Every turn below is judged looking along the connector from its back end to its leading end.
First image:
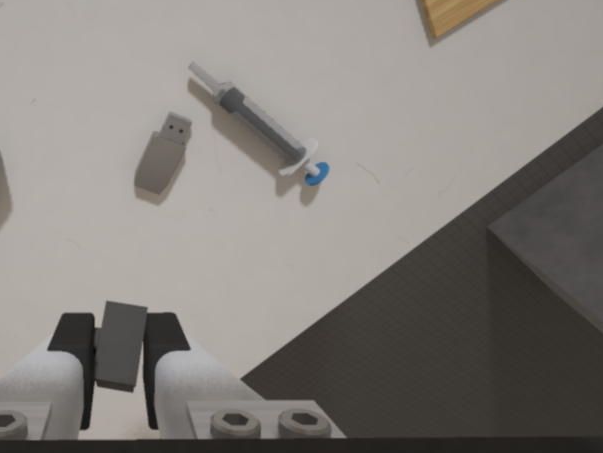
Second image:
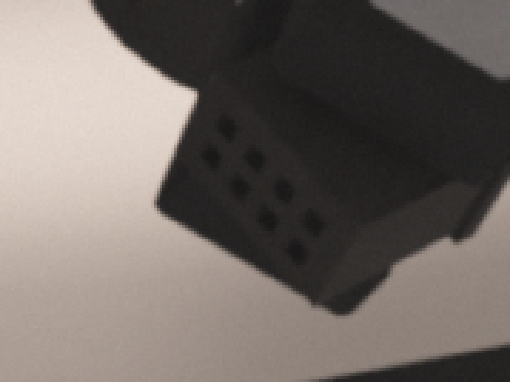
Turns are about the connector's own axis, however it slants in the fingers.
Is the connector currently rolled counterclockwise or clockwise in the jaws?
Clockwise
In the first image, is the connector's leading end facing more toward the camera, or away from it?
Away
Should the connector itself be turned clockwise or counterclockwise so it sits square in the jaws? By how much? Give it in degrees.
10 deg counterclockwise
